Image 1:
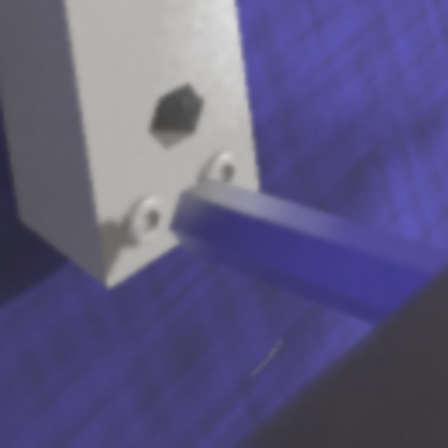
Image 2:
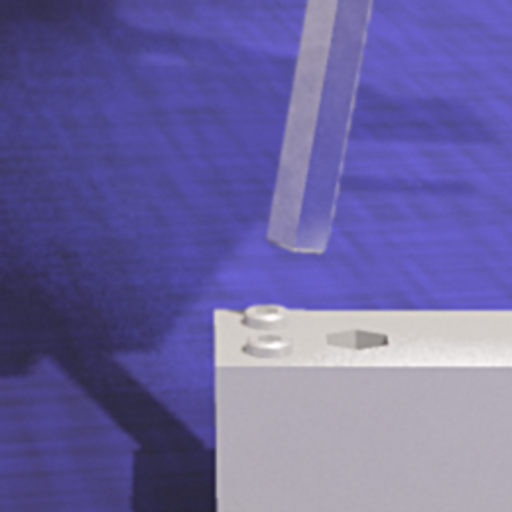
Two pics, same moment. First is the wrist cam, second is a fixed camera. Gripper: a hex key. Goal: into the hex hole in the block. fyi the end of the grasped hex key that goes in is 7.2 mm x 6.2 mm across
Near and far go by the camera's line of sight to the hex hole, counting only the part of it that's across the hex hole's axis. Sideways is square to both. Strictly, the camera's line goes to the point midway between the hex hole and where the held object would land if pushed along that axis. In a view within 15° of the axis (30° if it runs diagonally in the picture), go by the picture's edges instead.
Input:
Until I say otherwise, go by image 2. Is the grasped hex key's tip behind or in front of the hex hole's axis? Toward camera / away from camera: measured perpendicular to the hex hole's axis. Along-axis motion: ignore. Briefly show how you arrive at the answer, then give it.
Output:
Image 2: tip at x=297, y=243, hex hole at x=357, y=339
Image 1: tip at x=196, y=213, hex hole at x=177, y=116
Let g be the gap along the axis, d the offset away from image 2's camera, and s the offset to the right in image 2
s ≈ -6.3 mm
In image 2 it looks 10.0 mm out along the axis: 0.96 g + 0.29 d = 10.0
In image 1 it looks 7.1 mm out along the axis: 0.62 g - 0.54 d - 0.56 s = 7.1
Solving: g = 9.2 mm, d = 4.0 mm
Answer: Behind
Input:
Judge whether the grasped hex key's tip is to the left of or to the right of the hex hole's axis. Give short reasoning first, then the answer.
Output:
Tip at x=297, y=243, hex hole at x=357, y=339
Gap along the axis ≈ 9.2 mm
Pushed straight in, it lands at x=297, y=327
Its miss has a component of 60.3 px to the left
Scale that way ≈ 9.49 px/mm
Offset = 60.3 / 9.49 = 6.4 mm
Answer: Left
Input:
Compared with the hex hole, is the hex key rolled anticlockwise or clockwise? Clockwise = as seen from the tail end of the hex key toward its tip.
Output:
Clockwise
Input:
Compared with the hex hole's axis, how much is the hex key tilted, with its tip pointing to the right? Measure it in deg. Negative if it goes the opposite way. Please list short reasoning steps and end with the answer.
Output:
Tip at x=297, y=243
20 mm back along its center line: x=330, y=59
If it were straight, that would be at x=297, y=55
The difference has a component of 33.0 px to the right
At about 9.77 px/mm, that's 33.0 / 9.77 = 3.4 mm
Its tail end leans asin(3.4 / 20) = 10° that way, so its tip points to the left
Answer: -10
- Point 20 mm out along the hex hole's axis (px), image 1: x=281, y=172
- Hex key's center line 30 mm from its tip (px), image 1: x=372, y=274
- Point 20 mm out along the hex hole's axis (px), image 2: x=358, y=153
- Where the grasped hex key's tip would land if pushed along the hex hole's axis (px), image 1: x=150, y=184
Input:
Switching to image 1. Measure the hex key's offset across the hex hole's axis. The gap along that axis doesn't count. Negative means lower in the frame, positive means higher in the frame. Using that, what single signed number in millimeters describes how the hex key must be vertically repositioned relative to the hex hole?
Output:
+7.2 mm
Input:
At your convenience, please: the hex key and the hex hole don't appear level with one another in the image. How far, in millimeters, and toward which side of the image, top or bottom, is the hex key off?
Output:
Toward the bottom, 7.2 mm
